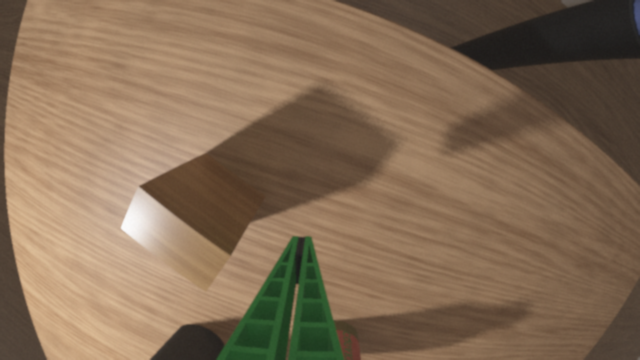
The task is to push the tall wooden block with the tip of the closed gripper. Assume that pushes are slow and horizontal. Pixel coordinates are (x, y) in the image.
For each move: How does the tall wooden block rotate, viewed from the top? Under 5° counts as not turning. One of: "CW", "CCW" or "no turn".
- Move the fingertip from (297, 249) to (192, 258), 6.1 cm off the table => CW
